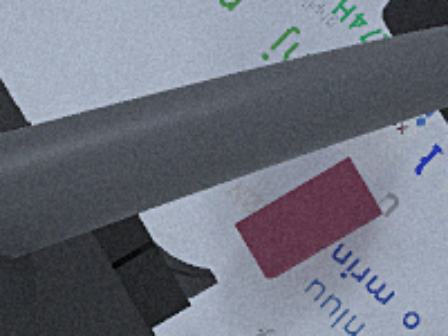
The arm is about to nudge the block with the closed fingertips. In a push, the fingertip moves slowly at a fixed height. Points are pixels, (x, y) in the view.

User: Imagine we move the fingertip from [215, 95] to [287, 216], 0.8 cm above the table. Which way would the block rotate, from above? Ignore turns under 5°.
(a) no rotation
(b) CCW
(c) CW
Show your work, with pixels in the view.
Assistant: In the view, it goes mostly down.
The center of mass is at [311, 218].
The push's line passes left of the center of mass.
Pushing down, left of the center of mass, turns it counterclockwise.
Answer: b
